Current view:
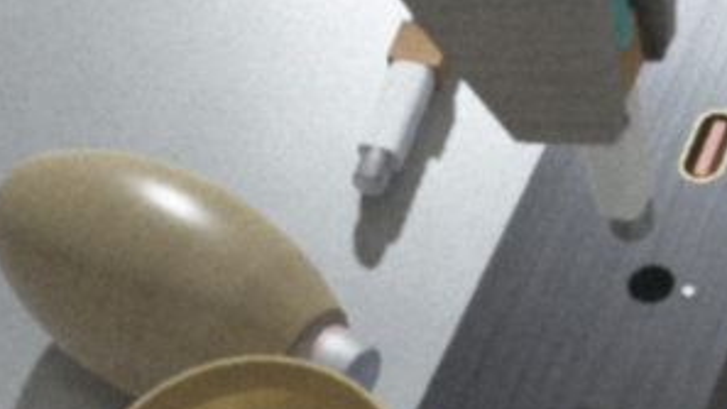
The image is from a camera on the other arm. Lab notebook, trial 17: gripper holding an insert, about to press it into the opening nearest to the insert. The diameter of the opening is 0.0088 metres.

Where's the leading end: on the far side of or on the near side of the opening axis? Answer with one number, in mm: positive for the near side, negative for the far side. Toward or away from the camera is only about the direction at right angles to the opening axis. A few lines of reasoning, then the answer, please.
Leading end at (632, 224), opening at (650, 283)
Gap along the axis ≈ 25.5 mm
Pushed straight in, it lands at (649, 307)
Its miss has a component of 23.1 px to the near side
Scale that way ≈ 4.3 px/mm
Offset = 23.1 / 4.3 = 5.4 mm
Answer: 5.4
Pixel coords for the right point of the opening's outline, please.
(673, 279)
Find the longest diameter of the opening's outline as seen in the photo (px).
46 px
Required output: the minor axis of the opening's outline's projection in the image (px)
37 px
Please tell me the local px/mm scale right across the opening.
5.3
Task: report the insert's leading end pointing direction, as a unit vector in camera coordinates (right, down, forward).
[0.21, 0.52, 0.83]
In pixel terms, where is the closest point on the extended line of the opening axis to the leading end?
(633, 199)
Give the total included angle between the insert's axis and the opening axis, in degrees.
1 degree
